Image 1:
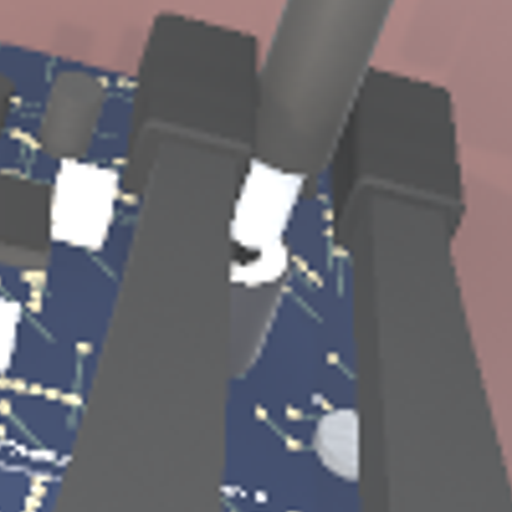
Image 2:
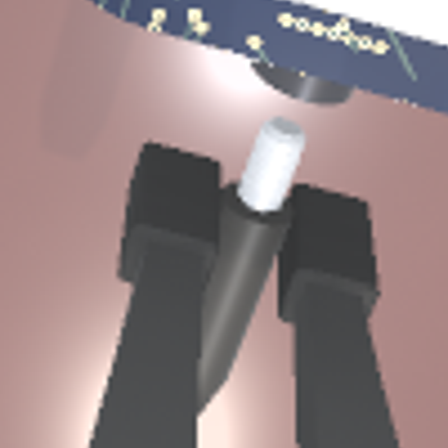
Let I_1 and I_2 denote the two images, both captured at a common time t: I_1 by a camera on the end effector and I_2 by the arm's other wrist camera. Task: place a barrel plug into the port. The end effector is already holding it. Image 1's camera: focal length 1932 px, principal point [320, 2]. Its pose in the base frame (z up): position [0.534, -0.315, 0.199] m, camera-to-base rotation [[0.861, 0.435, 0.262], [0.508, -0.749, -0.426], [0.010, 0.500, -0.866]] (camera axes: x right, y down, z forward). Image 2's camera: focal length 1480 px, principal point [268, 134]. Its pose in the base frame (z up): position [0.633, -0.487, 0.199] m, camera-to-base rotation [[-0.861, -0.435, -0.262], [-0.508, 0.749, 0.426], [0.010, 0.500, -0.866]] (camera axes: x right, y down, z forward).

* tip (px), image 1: [250, 235]
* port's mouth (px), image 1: [233, 245]
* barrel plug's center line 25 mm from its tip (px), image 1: [331, 22]
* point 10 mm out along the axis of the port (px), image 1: [263, 166]
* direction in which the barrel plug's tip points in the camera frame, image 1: [-0.31, 0.82, 0.47]
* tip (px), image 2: [286, 126]
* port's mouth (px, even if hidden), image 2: [301, 75]
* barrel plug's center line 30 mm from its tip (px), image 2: [211, 323]
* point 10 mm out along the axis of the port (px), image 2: [274, 145]
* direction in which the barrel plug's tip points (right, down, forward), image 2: [0.31, -0.82, -0.47]
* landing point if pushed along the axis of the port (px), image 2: [299, 91]
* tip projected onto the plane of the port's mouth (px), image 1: [235, 273]
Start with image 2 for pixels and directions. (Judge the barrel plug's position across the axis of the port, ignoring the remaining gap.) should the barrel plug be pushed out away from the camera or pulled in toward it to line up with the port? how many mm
pushed out away from the camera, 4.3 mm
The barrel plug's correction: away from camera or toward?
Away from the camera.
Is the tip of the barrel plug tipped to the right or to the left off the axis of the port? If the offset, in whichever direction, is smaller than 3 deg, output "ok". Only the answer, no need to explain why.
ok
